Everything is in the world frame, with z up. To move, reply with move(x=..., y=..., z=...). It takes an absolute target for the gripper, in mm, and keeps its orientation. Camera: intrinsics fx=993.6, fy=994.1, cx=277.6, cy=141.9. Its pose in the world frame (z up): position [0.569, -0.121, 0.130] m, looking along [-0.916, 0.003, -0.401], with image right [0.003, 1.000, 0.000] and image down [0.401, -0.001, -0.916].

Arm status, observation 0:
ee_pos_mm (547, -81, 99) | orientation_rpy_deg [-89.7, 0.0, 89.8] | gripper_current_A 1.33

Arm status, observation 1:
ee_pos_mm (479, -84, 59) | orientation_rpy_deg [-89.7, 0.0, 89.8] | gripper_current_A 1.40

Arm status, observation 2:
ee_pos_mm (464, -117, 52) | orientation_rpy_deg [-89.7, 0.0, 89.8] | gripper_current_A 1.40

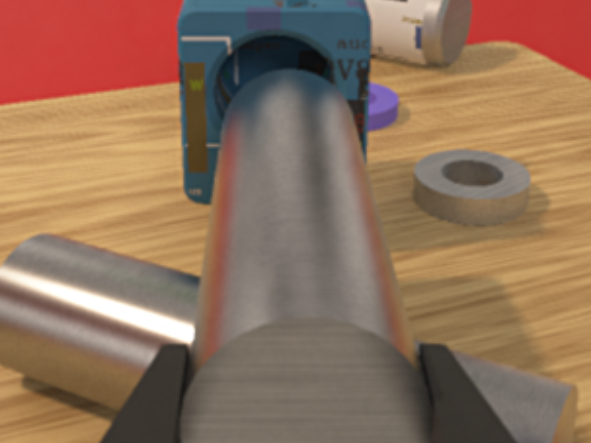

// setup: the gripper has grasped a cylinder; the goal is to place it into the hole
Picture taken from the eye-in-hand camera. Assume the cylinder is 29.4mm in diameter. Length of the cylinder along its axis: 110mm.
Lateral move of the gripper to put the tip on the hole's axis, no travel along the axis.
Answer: move(x=464, y=-120, z=53)
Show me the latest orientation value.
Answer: [-89.7, 0.0, 89.8]
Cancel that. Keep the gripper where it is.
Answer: move(x=464, y=-117, z=52)
